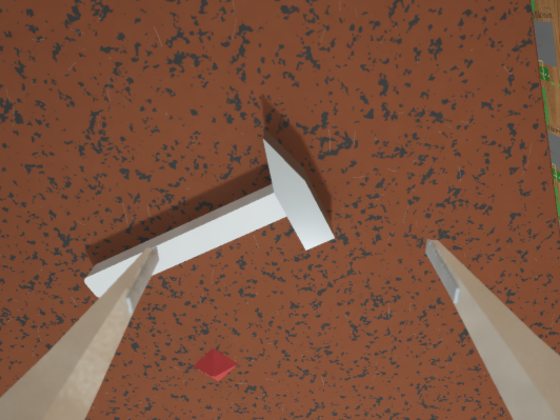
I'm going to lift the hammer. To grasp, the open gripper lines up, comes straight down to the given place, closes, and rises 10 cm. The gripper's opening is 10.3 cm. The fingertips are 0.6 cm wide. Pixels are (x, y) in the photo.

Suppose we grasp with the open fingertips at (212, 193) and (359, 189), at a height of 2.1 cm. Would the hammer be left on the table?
No
